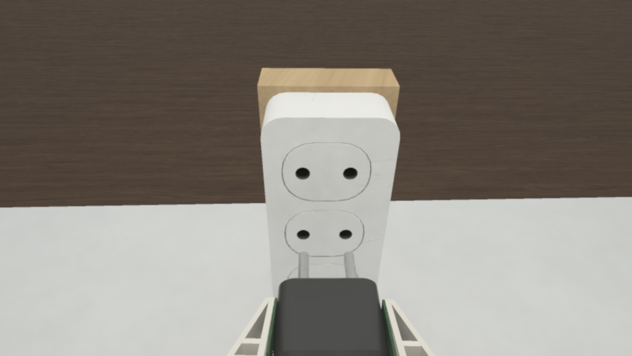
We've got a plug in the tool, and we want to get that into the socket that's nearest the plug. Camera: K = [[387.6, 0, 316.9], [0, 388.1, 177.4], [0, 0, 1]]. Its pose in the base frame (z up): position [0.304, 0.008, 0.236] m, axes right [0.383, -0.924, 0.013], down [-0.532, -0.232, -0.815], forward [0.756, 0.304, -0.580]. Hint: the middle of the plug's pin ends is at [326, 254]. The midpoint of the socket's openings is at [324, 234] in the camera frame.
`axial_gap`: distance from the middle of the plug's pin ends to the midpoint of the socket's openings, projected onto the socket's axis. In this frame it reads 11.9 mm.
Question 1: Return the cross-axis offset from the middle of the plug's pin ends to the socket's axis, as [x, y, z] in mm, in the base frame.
[-0.1, 0.3, 0.0]

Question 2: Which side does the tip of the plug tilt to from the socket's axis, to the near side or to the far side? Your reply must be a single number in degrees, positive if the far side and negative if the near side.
1

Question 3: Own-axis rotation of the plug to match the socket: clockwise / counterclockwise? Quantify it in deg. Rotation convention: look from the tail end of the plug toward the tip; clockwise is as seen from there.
0 degrees

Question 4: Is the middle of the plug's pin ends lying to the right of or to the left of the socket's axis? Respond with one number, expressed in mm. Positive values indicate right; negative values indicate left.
0.3

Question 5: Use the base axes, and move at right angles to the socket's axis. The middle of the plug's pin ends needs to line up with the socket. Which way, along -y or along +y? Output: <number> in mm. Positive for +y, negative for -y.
0.3

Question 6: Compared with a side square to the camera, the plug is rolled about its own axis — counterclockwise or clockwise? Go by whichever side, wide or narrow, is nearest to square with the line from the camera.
clockwise

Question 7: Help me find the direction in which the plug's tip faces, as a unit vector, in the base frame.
[0.92, 0.40, -0.01]

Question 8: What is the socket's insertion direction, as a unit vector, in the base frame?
[0.92, 0.40, 0.00]
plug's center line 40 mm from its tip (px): [330, 341]
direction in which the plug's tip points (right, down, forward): [-0.02, -0.57, 0.82]
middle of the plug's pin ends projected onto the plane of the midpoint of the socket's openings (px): [325, 234]
